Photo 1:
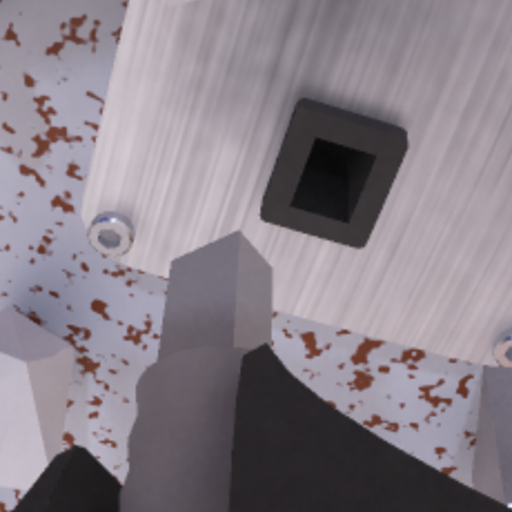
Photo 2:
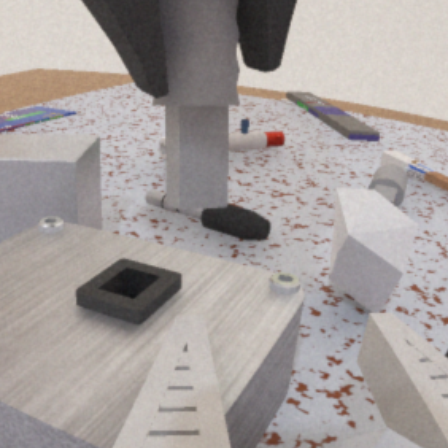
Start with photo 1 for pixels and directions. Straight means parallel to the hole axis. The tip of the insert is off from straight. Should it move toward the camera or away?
away

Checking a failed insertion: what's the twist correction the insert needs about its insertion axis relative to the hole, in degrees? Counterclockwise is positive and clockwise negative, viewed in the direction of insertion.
41°

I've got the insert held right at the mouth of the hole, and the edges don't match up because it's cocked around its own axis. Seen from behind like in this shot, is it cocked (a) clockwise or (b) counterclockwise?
a

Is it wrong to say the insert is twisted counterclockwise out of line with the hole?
Yes

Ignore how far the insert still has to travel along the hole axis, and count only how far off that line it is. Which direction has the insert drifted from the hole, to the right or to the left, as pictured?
It has drifted to the left.

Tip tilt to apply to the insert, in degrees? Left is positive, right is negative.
-4°

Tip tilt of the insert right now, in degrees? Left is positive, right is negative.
+4°

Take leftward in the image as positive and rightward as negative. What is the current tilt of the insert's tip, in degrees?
4°

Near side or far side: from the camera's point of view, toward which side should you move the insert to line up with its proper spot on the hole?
Near side

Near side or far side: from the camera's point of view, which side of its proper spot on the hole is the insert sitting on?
Far side
